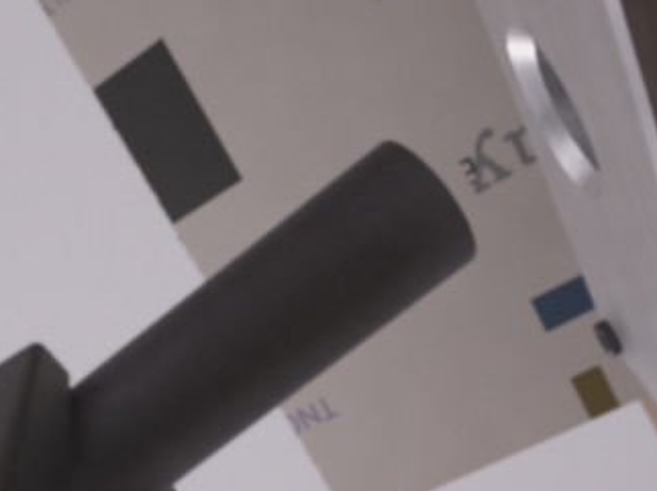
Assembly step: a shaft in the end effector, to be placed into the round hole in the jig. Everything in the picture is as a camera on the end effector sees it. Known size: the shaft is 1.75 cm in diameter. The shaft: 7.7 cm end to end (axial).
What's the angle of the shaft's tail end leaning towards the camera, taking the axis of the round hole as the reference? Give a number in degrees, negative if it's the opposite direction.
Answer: 15.1
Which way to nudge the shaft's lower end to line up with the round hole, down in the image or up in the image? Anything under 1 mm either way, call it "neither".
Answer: up
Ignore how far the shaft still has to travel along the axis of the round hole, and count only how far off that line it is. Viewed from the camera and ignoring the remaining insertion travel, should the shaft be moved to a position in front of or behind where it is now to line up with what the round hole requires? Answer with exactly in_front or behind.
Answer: behind
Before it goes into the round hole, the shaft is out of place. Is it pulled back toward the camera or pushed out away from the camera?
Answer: Pulled back
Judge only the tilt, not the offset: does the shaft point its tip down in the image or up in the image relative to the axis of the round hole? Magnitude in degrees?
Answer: 7.9° up
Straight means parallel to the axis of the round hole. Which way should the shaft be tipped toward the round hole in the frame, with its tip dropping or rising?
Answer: dropping
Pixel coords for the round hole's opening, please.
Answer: (553, 114)
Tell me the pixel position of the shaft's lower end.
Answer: (425, 202)
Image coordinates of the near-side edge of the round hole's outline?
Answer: (569, 105)
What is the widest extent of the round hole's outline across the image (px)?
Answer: 160
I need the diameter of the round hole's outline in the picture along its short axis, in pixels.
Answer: 33
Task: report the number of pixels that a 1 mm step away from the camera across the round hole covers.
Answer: 1.9
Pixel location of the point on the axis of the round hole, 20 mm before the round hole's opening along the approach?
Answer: (384, 213)
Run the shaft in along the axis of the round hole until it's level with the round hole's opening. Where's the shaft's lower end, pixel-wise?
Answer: (562, 123)
